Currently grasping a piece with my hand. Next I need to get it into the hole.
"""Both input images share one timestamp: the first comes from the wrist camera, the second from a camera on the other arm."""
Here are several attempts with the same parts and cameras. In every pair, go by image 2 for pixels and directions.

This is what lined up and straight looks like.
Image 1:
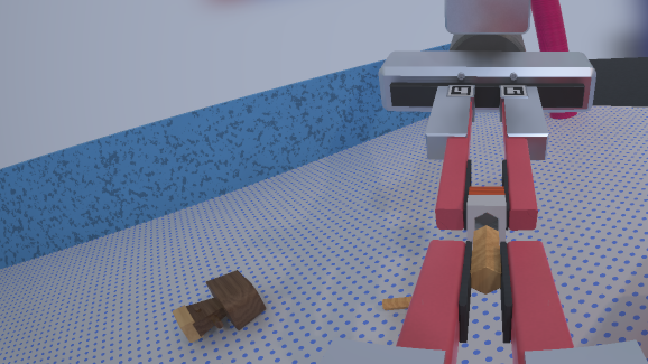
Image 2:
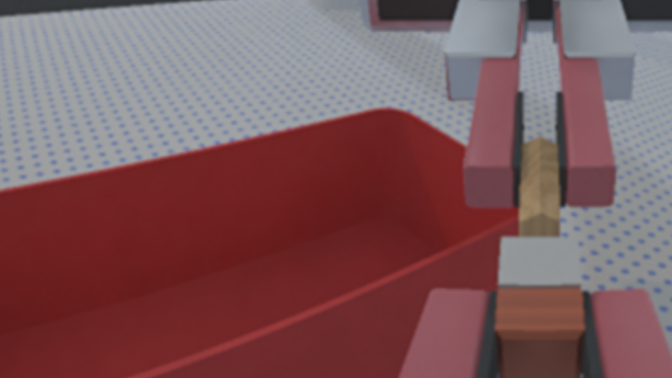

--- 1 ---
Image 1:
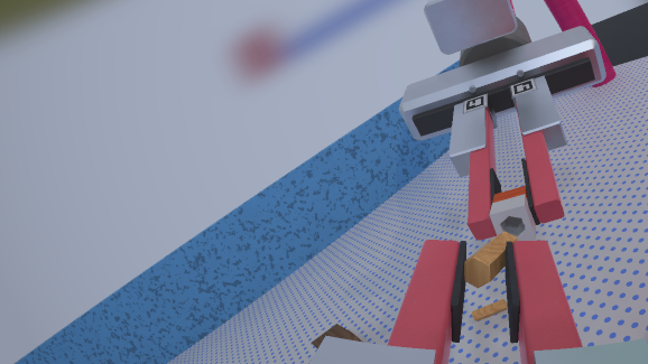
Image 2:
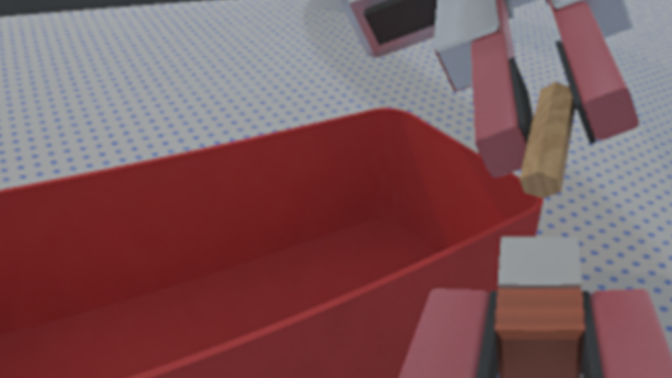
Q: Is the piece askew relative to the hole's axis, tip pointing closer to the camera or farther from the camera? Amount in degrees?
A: farther, 15 degrees

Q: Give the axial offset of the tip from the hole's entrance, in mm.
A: 21.1 mm
